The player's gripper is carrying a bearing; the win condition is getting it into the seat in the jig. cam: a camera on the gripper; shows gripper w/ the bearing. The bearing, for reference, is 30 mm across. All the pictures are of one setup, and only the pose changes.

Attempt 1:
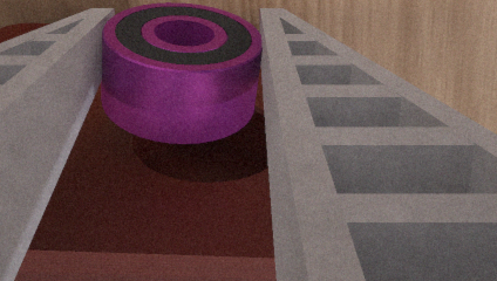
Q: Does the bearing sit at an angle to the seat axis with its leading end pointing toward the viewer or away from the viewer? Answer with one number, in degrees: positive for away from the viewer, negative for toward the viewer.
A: 3

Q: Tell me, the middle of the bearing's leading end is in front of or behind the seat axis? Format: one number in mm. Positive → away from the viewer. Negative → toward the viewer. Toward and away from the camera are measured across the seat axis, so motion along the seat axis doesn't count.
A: -0.1

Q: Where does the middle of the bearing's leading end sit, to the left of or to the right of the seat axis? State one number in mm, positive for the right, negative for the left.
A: -5.9
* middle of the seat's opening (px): (208, 134)
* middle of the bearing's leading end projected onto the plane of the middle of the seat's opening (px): (179, 134)
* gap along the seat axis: 8.3 mm

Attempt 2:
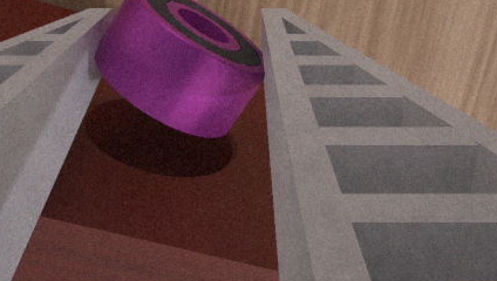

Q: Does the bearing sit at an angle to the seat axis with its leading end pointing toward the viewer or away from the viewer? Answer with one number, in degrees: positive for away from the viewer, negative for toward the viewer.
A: -2

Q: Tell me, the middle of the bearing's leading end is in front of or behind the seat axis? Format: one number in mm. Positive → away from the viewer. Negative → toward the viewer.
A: -3.4

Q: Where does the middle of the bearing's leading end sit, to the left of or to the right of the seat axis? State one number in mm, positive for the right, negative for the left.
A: -1.7
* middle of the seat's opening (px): (162, 130)
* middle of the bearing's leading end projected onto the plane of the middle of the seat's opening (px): (151, 136)
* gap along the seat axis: 11.2 mm

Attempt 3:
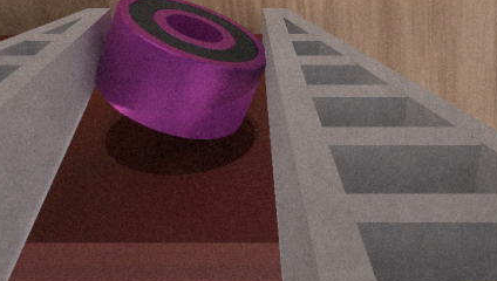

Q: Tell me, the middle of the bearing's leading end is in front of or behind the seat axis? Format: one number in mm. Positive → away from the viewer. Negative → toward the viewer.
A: -2.7

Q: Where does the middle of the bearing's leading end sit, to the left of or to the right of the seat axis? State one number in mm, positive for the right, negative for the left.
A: -1.7
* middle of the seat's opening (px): (180, 130)
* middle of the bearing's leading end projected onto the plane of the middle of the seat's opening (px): (172, 137)
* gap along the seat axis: 9.9 mm

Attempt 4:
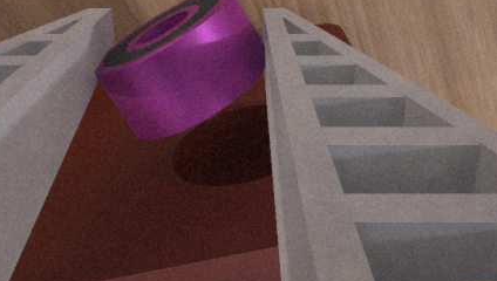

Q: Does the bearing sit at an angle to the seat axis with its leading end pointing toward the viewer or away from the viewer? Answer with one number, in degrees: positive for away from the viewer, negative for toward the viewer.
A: -3

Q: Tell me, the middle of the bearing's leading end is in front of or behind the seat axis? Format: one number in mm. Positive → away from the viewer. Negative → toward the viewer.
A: -0.8

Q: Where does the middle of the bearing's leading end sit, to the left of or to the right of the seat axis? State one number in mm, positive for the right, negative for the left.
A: -5.6
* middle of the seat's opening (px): (243, 137)
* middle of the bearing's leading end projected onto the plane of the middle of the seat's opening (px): (217, 147)
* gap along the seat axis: 13.1 mm

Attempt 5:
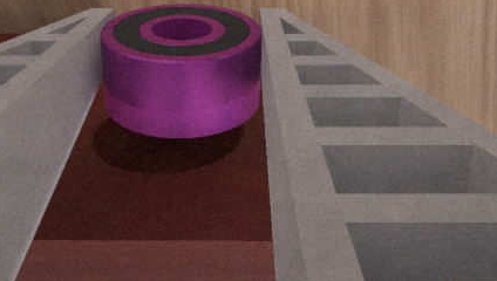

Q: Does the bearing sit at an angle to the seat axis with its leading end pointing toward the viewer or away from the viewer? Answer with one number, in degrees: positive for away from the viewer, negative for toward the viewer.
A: 2

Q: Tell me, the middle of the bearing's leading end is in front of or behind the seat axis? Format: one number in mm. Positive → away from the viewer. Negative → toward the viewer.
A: -4.8

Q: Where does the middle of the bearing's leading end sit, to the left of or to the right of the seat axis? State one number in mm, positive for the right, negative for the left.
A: 3.4
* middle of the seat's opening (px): (167, 129)
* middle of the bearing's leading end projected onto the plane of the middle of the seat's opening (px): (184, 140)
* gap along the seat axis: 9.8 mm

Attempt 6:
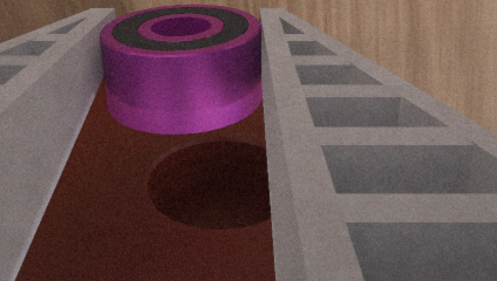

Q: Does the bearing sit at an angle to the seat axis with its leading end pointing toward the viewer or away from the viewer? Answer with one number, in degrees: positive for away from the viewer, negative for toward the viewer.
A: -1

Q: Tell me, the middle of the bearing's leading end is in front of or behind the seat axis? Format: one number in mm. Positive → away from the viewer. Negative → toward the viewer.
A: 0.7

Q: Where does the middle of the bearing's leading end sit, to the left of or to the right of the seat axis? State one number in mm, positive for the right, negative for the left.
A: -6.9
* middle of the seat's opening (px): (222, 177)
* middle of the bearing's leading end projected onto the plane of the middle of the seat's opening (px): (188, 176)
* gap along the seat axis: 18.5 mm

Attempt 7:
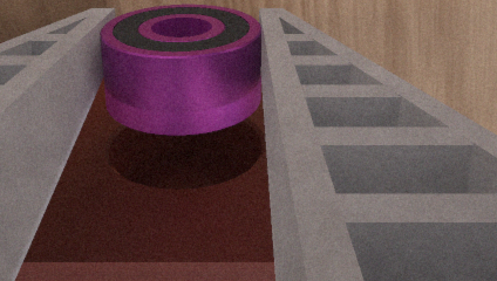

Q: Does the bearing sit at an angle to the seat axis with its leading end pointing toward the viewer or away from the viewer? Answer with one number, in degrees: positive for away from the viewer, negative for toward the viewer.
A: 0

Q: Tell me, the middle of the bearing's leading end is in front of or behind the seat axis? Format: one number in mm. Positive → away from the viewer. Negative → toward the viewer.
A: 0.0

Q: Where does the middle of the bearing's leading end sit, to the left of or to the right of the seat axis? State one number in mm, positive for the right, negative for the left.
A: 0.0
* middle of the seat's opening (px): (186, 141)
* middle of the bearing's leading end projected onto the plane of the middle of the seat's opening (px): (186, 141)
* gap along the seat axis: 10.2 mm

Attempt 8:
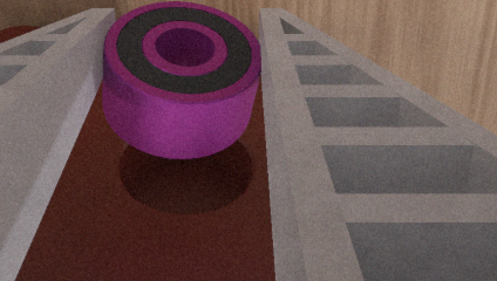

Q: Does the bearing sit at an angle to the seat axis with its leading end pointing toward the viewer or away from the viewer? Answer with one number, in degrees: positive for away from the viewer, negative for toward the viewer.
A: 9

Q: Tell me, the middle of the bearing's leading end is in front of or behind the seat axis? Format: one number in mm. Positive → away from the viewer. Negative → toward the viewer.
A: -5.3

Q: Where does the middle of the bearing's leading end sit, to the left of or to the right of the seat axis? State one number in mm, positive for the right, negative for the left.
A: -2.4
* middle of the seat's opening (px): (186, 161)
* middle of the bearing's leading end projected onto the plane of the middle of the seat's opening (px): (175, 177)
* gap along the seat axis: 20.7 mm
